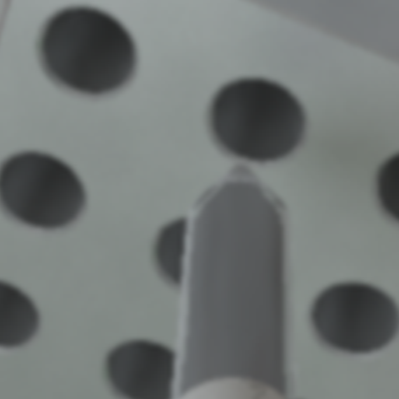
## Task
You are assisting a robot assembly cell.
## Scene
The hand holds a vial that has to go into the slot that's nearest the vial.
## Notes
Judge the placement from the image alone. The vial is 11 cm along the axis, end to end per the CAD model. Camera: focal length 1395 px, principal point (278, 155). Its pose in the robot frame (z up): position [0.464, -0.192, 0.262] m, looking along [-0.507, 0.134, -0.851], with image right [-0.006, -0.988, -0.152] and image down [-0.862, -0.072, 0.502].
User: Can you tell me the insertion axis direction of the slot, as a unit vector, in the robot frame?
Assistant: [0.00, 0.00, -1.00]
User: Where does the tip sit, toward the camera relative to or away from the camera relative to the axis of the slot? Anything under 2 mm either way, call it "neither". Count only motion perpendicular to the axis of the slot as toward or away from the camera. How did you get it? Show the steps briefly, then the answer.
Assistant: Tip at (240, 175), slot at (256, 123)
Gap along the axis ≈ 18.0 mm
Pushed straight in, it lands at (260, 117)
Its miss has a component of 6.7 px toward the camera
Scale that way ≈ 5.36 px/mm
Offset = 6.7 / 5.36 = 1.2 mm
=> neither
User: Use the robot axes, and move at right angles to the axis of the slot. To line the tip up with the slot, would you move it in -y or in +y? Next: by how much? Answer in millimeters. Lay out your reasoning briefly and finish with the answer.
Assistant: Move right ≈ -0.2 mm, along [-0.29, -0.96, 0.00]
Move away from the camera ≈ 1.3 mm, along [-0.96, 0.29, 0.00]
y: -0.2 × -0.96 + 1.3 × 0.29 = 0.6 mm
=> +y, 0.6 mm
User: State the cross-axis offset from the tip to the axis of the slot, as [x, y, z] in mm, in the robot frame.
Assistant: [-1.1, 0.6, 0.0]
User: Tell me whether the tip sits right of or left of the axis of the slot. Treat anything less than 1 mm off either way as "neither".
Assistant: neither
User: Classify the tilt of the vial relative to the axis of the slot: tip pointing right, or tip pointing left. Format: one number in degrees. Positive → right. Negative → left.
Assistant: -9
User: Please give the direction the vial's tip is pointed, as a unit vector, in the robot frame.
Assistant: [0.01, 0.16, -0.99]
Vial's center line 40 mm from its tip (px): (235, 345)
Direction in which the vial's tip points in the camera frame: [-0.01, -0.52, 0.85]
